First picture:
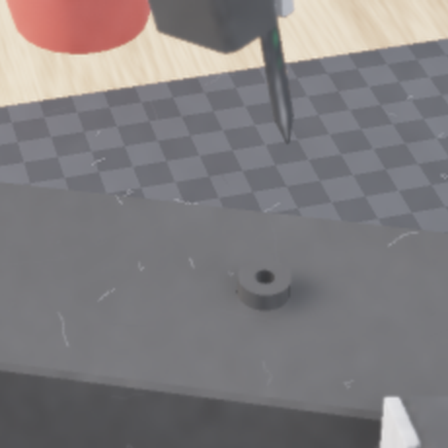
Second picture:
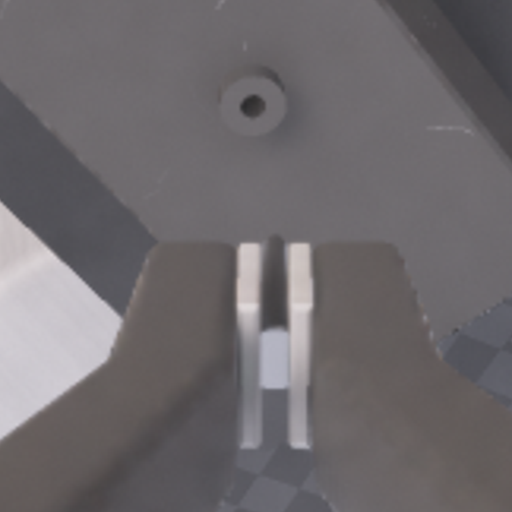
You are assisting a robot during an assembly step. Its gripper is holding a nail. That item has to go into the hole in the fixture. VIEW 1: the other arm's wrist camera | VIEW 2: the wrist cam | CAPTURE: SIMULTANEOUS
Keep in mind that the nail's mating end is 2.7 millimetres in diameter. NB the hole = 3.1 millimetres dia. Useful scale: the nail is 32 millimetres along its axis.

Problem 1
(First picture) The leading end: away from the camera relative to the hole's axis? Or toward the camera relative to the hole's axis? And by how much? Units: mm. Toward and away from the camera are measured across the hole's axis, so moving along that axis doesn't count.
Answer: toward, 1.4 mm
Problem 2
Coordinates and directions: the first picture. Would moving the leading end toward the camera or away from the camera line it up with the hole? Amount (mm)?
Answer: away, 1.4 mm
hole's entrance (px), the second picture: x=253, y=106
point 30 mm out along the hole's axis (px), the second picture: x=278, y=243
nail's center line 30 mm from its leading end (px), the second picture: x=274, y=352
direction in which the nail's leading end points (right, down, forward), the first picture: [0.21, 0.68, 0.71]
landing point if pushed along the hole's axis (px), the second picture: x=254, y=122
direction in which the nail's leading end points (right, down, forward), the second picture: [0.00, -0.42, 0.91]
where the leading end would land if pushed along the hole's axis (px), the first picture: x=275, y=283
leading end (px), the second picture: x=274, y=235
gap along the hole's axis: 25.0 mm
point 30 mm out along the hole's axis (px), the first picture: x=278, y=105
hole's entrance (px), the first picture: x=264, y=276
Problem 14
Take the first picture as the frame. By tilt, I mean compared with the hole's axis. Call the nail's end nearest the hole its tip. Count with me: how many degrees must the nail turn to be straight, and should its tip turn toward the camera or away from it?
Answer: 3 degrees, away from the camera.
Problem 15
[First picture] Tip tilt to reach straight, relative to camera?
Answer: 3° away from the camera.
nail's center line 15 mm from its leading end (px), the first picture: x=270, y=39
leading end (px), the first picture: x=287, y=143
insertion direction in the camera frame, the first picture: [0.00, 0.63, 0.78]
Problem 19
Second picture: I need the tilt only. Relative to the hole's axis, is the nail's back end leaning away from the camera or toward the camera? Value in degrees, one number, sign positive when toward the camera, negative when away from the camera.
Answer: 13
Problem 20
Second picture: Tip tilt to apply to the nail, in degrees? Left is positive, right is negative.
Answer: +4°
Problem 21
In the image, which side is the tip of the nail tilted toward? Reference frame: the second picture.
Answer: Right
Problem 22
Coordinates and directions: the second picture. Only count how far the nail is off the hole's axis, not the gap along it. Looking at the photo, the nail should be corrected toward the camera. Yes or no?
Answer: Yes
